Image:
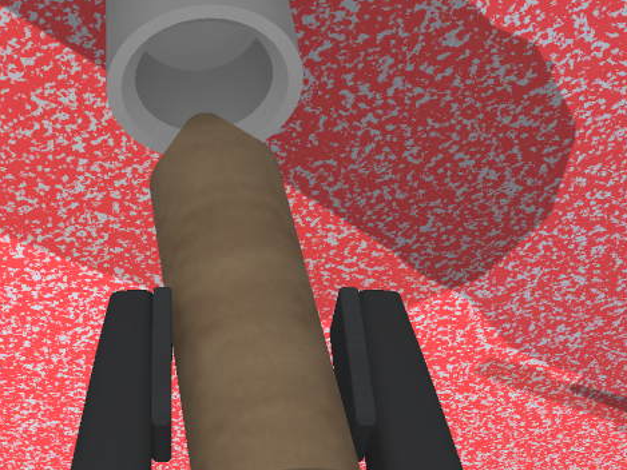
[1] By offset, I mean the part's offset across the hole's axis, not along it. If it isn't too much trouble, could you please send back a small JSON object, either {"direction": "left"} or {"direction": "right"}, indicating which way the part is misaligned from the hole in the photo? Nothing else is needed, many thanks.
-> {"direction": "left"}

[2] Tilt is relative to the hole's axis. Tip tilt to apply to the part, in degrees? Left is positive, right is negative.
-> -4.2°

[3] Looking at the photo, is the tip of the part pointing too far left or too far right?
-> It's pointing too far left.

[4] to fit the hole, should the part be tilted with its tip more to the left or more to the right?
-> right

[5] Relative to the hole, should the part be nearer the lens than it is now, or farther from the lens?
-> Nearer

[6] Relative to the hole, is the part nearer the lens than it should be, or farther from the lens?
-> Farther

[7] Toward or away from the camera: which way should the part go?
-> Toward the camera
